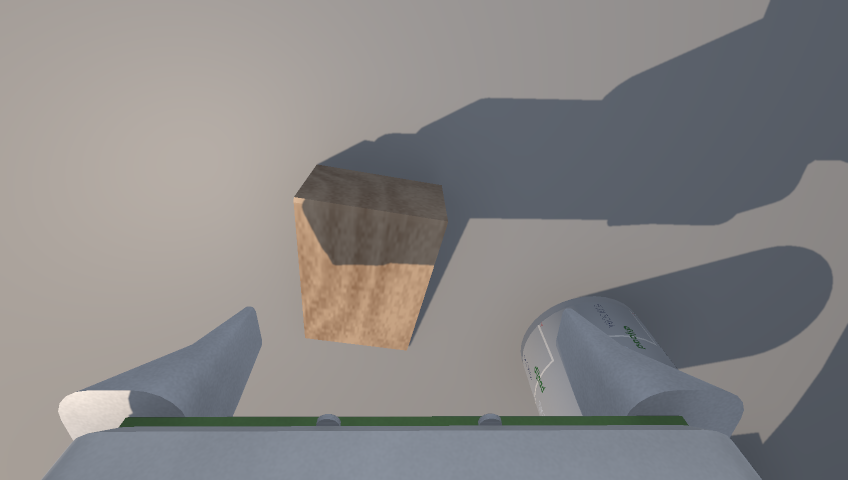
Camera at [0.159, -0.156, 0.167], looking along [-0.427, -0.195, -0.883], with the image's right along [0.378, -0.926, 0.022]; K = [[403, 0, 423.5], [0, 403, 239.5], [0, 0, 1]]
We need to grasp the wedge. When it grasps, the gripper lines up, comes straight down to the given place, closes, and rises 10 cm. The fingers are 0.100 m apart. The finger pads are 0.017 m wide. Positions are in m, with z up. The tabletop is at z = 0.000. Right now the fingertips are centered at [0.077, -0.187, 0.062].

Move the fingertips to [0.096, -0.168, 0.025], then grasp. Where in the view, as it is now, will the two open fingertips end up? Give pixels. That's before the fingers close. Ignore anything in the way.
[250, 211] and [510, 214]

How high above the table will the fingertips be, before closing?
0.025 m

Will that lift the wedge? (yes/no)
yes

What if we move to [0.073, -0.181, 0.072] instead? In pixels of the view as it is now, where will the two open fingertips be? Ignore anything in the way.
[225, 350] and [545, 351]

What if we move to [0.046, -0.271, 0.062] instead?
[451, 440] and [694, 438]

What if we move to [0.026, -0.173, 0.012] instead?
[243, 325] and [447, 326]
